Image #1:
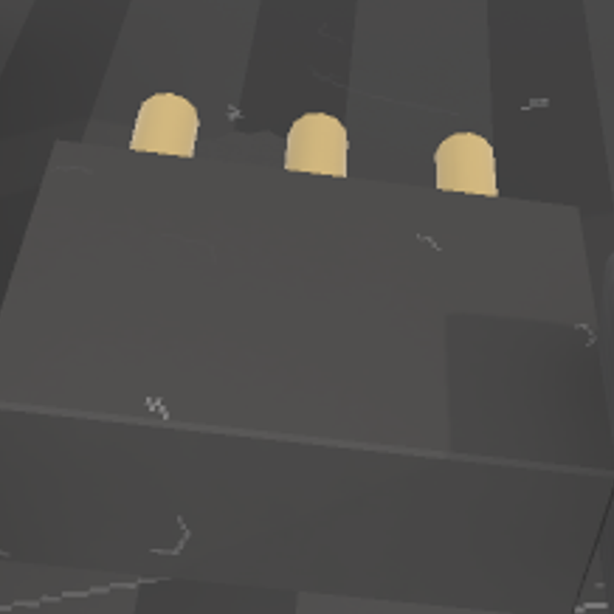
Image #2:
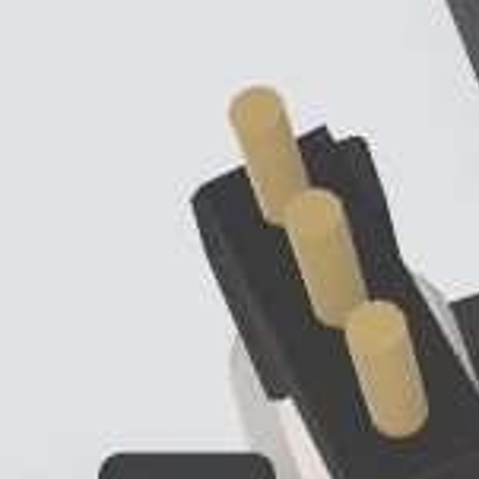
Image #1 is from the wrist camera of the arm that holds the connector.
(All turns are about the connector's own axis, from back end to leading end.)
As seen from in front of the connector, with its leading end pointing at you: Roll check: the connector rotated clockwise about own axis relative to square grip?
No
